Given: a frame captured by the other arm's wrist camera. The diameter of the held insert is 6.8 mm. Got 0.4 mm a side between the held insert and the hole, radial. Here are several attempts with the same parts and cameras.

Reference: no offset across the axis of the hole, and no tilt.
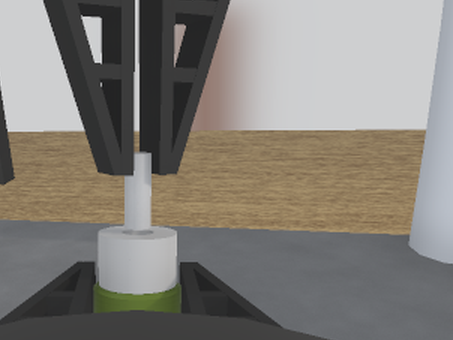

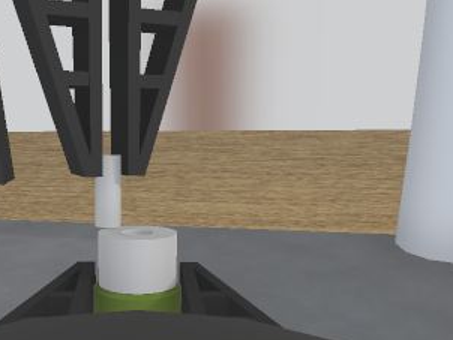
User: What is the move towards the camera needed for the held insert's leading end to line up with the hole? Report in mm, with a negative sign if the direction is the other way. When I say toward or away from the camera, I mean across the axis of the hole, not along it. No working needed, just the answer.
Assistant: 6.9
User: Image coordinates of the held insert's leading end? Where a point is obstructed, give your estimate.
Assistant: (108, 226)

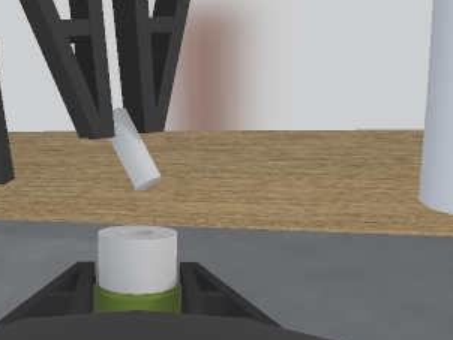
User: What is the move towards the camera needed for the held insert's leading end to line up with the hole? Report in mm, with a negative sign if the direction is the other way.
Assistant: -6.8
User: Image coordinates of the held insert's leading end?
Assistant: (148, 183)

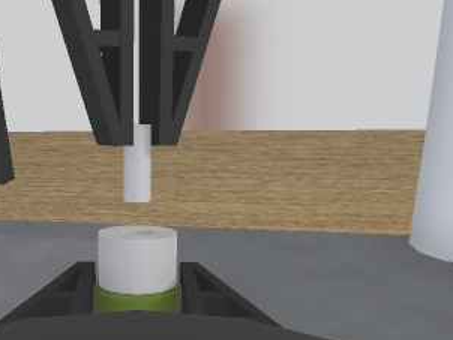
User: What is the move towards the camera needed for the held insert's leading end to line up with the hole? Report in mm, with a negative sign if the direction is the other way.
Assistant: 0.0
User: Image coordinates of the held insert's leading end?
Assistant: (137, 200)

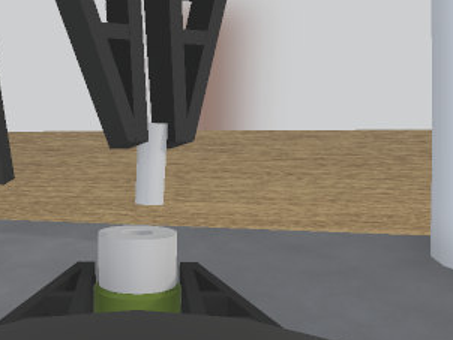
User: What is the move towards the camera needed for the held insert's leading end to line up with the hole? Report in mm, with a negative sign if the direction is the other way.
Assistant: -6.5
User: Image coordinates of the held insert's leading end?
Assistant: (149, 203)

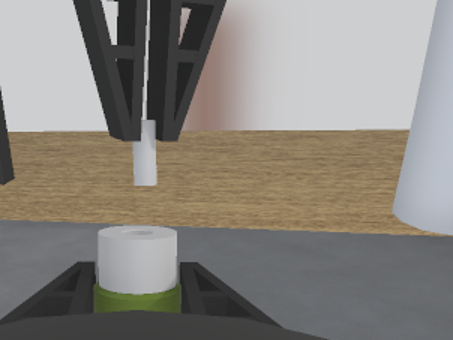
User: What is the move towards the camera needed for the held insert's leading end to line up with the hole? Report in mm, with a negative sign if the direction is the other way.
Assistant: 26.3
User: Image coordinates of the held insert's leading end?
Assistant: (145, 185)

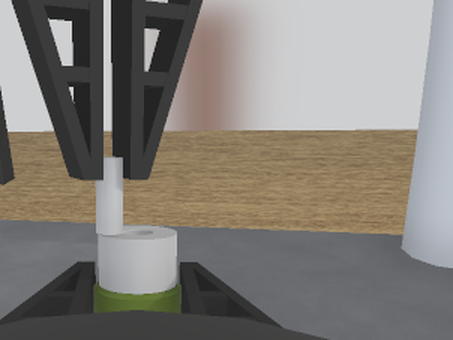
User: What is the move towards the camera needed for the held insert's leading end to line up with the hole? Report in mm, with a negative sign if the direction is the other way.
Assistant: -2.2
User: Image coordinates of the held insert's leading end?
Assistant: (109, 232)

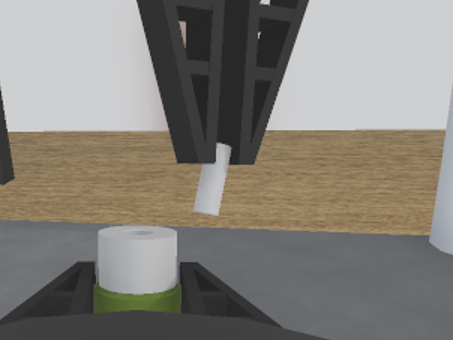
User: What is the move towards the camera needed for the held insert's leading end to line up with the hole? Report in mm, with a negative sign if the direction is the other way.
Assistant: 10.4
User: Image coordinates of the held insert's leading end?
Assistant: (205, 213)
